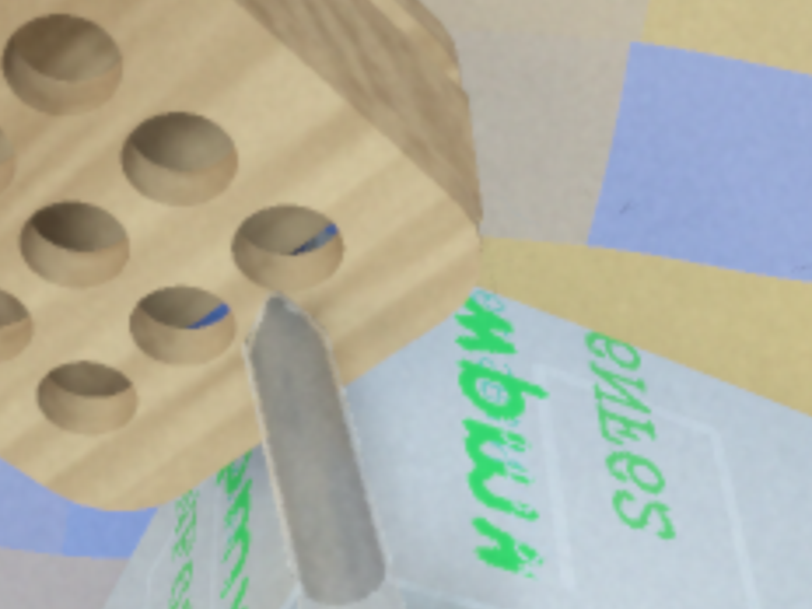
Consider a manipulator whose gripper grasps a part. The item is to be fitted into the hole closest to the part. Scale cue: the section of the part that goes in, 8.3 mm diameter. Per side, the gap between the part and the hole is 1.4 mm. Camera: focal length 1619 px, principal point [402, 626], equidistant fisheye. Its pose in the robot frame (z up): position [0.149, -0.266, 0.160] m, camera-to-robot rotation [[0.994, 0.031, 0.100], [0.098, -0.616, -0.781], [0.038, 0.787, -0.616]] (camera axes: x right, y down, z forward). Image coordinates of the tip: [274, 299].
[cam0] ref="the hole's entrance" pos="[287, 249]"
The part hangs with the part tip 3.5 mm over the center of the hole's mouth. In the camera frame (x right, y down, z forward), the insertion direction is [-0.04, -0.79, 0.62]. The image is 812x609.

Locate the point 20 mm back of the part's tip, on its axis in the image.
[308, 437]
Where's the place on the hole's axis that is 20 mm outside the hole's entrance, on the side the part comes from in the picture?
[285, 389]
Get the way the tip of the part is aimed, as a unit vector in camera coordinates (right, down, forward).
[-0.21, -0.75, 0.62]
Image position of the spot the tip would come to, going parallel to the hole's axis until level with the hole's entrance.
[275, 276]
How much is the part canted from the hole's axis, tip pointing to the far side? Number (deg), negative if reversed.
2
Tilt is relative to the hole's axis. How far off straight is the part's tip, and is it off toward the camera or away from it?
2°, away from the camera
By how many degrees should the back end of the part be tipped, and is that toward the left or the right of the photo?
10°, toward the left.
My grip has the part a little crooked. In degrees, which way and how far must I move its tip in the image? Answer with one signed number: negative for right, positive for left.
-10°
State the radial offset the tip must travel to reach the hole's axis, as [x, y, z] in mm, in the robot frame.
[1.1, 3.5, 0.0]
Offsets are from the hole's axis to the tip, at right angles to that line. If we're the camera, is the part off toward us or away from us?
away from us
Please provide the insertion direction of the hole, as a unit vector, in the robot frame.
[0.00, 0.00, -1.00]
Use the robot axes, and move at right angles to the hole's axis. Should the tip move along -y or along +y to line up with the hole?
+y
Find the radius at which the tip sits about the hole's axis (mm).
3.7
